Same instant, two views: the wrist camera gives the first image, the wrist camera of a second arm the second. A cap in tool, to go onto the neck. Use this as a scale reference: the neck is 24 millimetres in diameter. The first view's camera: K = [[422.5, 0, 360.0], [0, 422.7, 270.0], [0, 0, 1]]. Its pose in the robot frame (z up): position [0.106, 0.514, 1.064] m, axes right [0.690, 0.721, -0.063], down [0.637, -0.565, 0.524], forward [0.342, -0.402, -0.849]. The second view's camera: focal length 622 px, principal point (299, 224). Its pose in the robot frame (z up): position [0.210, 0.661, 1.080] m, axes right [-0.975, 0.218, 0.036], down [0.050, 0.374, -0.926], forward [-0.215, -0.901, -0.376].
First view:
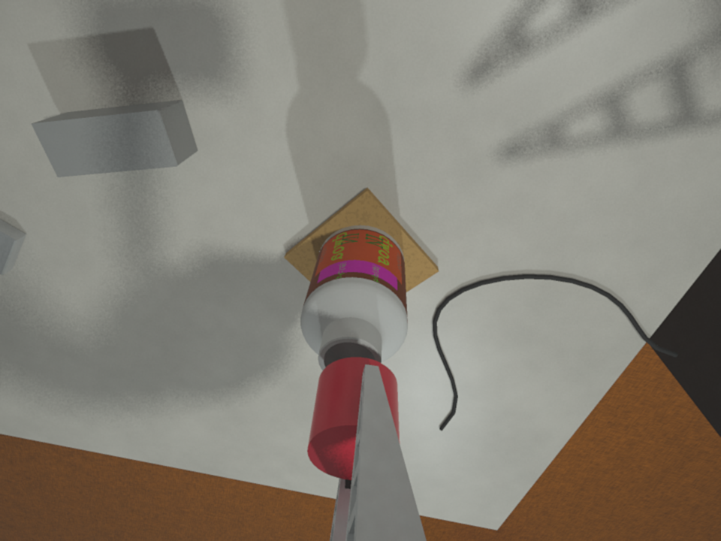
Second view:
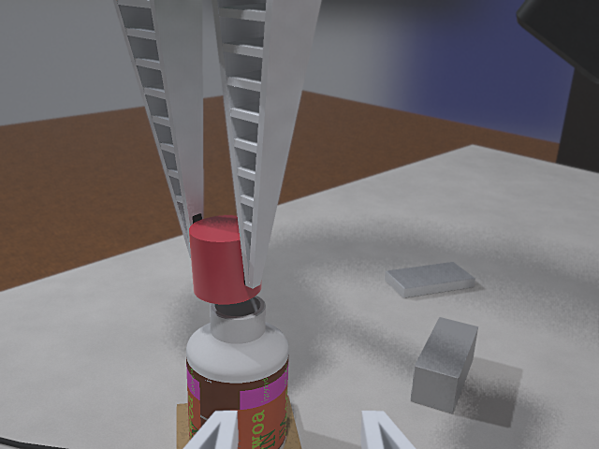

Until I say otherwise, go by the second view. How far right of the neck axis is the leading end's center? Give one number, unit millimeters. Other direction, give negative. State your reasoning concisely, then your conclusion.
Leading end at (227, 288), neck at (237, 304)
Gap along the axis ≈ 8.9 mm
Pushed straight on, it lands at (227, 306)
Its miss has a component of 9.8 px left
Scale that way ≈ 2.35 px/mm
Offset = 9.8 / 2.35 = 4.2 mm
Answer: -4.2
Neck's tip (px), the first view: (349, 362)
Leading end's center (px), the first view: (357, 384)
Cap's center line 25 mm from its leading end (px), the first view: (354, 447)
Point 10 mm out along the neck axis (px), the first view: (347, 381)
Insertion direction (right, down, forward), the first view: [0.06, -0.52, 0.85]
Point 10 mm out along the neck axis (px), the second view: (237, 283)
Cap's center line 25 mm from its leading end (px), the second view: (224, 233)
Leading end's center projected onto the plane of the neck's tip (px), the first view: (359, 367)
